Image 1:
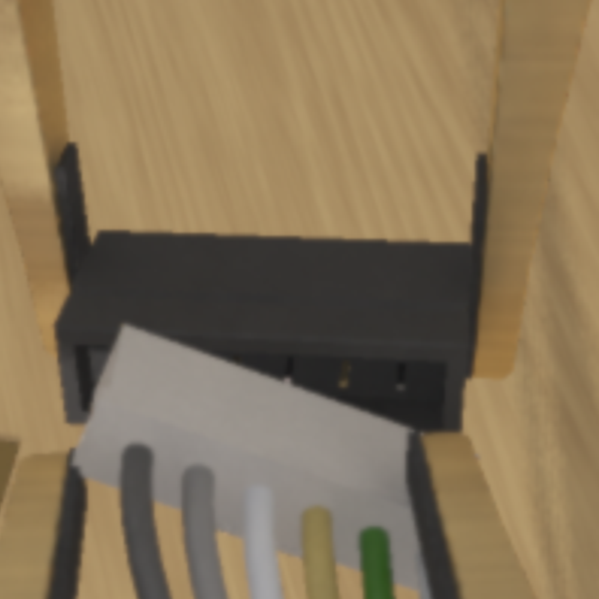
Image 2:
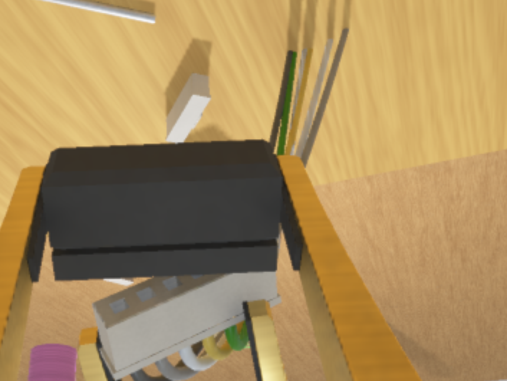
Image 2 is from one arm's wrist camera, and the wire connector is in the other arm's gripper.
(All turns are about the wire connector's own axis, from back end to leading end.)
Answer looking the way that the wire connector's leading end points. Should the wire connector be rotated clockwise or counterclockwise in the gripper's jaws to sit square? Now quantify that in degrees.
counterclockwise, 25°
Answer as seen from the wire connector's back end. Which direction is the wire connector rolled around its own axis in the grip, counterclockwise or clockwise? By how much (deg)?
clockwise, 25°
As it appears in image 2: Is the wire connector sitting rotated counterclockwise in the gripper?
yes
